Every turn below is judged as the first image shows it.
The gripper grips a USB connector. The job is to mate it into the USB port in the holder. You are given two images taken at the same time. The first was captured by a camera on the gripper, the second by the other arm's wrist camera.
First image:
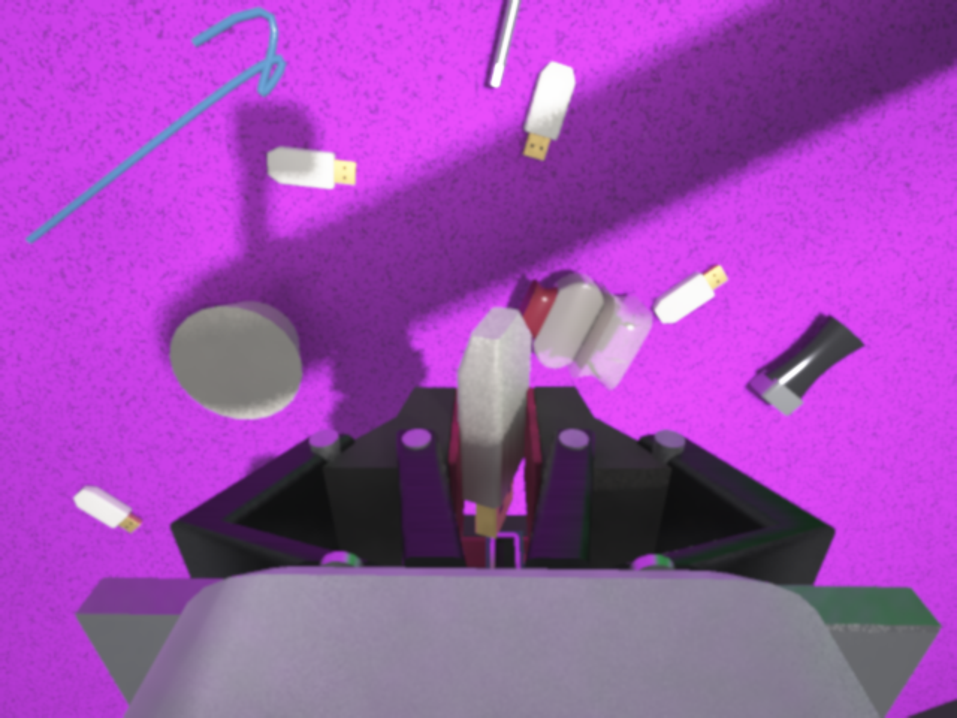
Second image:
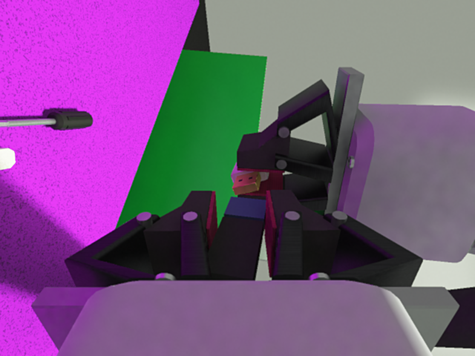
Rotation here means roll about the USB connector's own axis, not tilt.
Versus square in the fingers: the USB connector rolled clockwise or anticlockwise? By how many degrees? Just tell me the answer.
Clockwise, 20 degrees
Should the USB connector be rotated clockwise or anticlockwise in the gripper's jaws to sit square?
Anticlockwise
